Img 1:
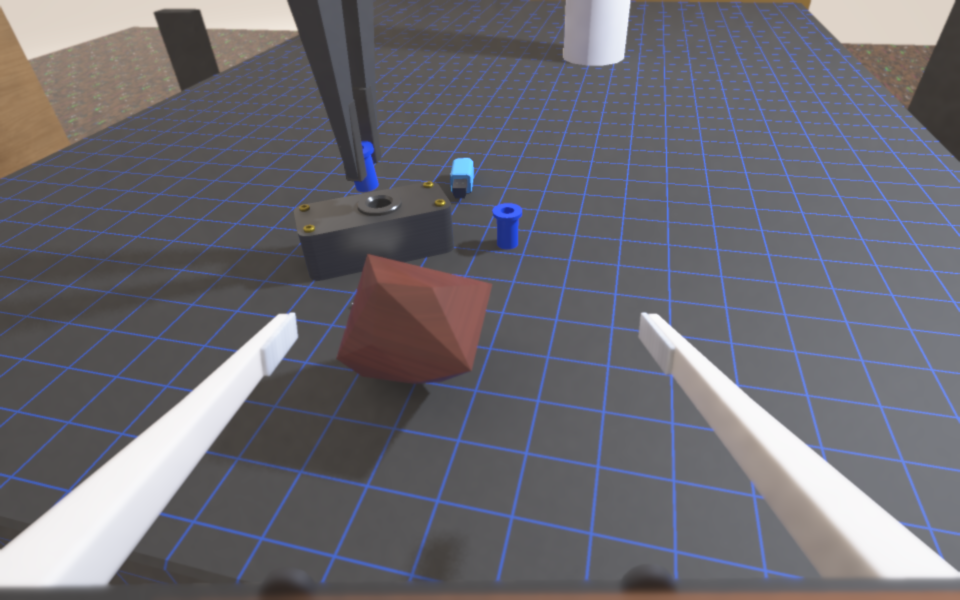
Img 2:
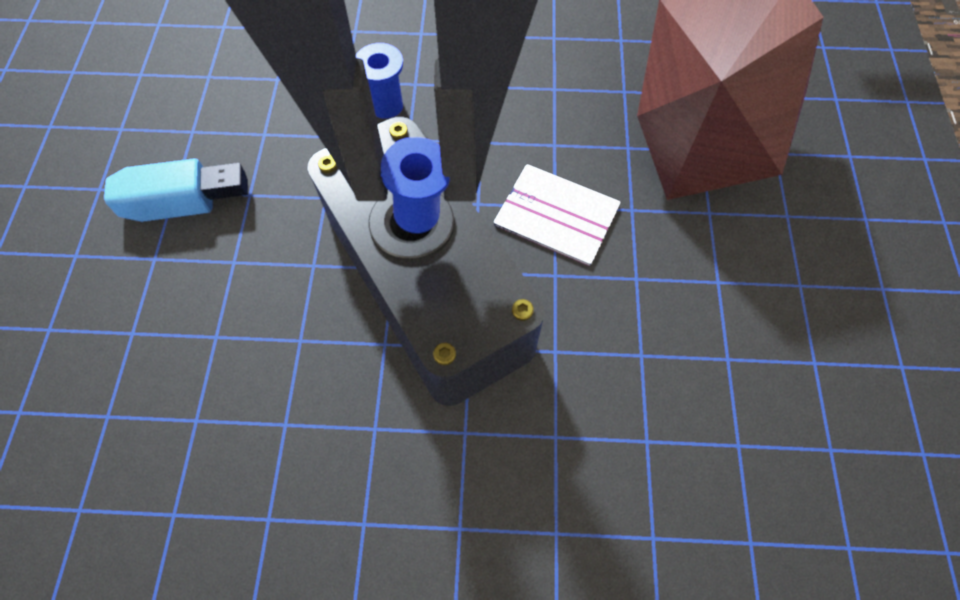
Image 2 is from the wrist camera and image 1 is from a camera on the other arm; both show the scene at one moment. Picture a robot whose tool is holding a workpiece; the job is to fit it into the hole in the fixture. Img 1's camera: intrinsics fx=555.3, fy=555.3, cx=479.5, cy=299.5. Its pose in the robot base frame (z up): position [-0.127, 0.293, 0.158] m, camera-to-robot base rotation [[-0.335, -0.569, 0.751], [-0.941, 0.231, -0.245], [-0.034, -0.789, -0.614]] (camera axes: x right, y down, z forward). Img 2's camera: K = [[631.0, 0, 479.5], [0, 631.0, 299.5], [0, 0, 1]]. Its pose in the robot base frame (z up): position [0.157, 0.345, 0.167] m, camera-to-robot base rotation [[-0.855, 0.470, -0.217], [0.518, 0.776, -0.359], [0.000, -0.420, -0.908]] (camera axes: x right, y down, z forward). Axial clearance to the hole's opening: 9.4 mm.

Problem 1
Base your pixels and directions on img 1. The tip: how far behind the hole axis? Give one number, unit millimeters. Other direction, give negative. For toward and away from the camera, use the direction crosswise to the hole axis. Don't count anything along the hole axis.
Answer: -1
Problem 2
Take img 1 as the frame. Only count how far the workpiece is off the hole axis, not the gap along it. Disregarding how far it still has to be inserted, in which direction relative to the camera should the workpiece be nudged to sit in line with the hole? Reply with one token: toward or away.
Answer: away
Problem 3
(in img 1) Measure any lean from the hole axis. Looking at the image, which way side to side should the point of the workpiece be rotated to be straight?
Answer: Left
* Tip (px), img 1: (367, 186)
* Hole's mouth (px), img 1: (379, 201)
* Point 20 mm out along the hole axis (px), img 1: (373, 164)
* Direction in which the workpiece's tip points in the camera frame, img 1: [0.11, 0.74, 0.67]
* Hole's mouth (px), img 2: (411, 219)
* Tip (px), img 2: (416, 212)
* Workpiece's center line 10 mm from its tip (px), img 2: (416, 191)
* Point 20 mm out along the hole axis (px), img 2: (402, 173)
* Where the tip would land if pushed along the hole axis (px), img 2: (420, 232)
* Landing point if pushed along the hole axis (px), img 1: (370, 203)
